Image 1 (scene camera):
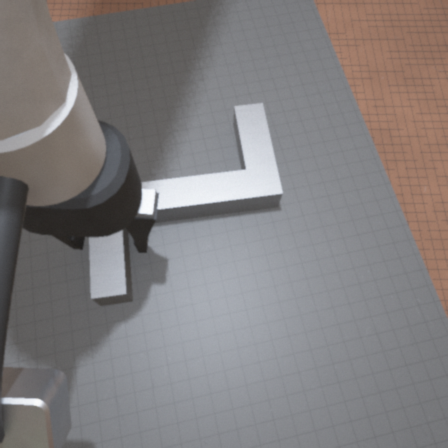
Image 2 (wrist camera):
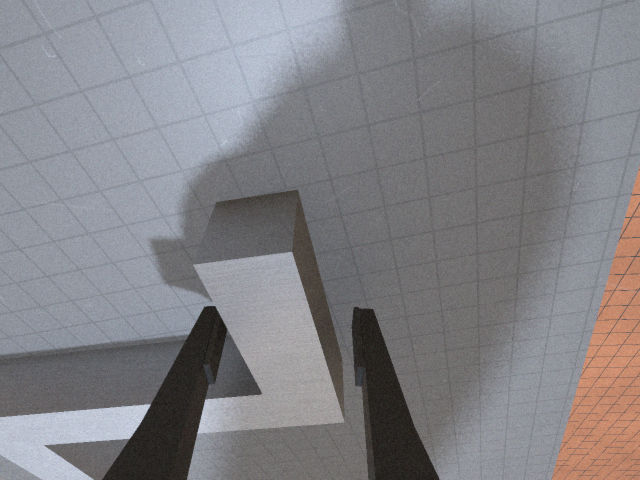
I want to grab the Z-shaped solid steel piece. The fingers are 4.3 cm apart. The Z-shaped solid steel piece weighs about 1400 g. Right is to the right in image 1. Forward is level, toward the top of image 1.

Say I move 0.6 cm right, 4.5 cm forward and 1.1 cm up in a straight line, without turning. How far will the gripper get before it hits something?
About 1.8 cm
